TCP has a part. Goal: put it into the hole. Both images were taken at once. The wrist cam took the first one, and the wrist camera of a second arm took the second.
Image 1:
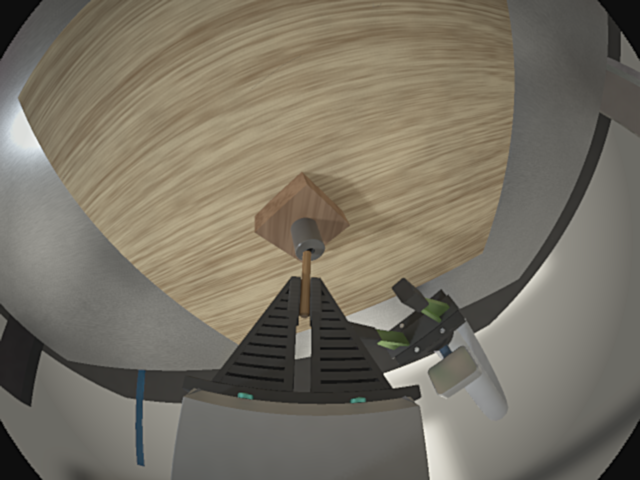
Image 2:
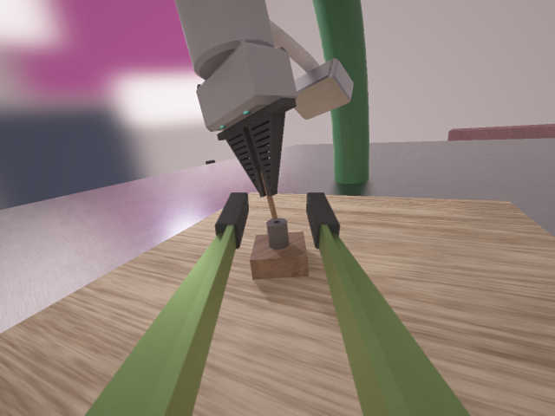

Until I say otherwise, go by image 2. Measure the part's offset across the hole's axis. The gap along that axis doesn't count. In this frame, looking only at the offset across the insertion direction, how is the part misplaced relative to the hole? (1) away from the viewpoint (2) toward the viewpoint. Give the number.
1
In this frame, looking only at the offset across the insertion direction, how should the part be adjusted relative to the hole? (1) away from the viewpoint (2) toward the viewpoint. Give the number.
2
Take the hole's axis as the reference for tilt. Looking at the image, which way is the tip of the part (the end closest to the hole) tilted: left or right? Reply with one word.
right
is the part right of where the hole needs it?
no
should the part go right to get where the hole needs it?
yes
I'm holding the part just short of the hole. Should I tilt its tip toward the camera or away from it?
Away from the camera.
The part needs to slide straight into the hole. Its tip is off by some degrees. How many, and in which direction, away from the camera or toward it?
10 degrees, toward the camera.
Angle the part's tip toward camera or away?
away
